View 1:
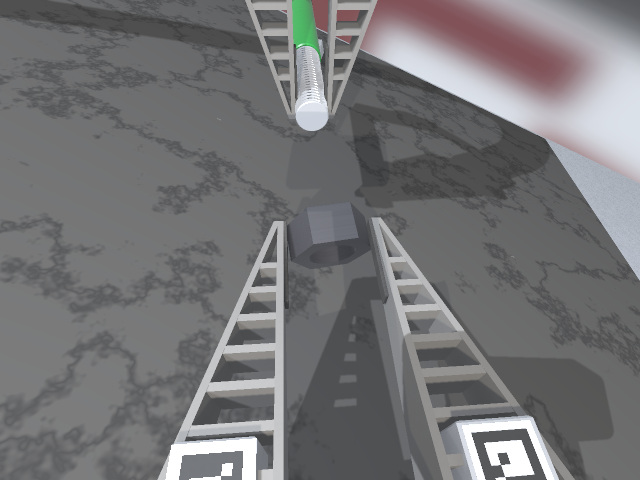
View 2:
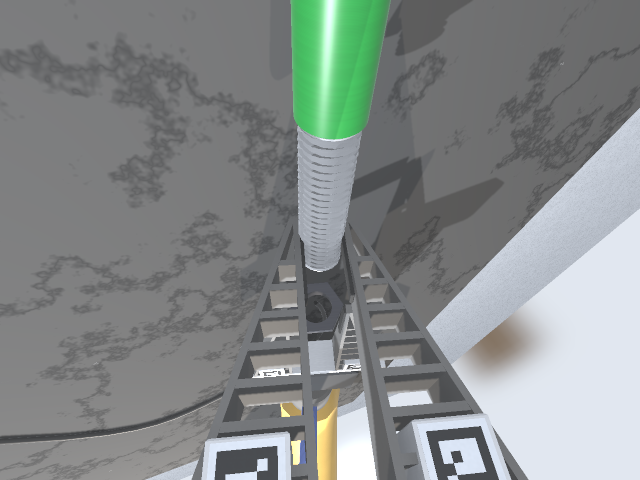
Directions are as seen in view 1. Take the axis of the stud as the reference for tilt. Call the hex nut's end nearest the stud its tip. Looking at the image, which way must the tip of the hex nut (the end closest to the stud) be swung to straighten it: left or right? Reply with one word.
right
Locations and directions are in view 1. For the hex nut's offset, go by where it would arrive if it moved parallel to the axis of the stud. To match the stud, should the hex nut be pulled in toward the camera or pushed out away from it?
Pulled in
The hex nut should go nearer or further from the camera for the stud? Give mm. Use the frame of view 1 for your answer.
Nearer, 5 mm.
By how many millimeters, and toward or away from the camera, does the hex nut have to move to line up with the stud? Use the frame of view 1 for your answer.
5 mm toward the camera.
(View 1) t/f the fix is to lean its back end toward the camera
true
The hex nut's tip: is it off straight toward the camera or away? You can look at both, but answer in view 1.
Toward, by 17.3°.
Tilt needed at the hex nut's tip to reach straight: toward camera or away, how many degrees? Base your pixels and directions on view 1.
Away, 17.3°
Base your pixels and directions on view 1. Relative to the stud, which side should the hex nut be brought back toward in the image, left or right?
Left
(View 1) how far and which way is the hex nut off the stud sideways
1 mm right
